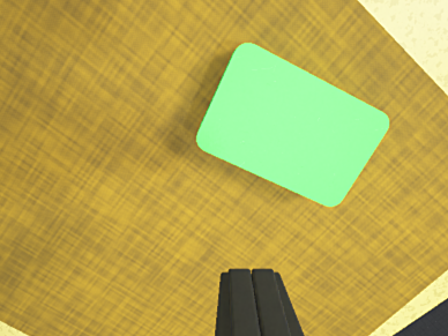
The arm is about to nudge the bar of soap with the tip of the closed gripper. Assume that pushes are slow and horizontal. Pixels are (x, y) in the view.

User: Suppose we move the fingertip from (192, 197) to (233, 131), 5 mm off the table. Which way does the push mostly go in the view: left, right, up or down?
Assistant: up

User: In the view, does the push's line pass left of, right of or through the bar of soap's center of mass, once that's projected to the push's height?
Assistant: Left of it

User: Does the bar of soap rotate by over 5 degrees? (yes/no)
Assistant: yes
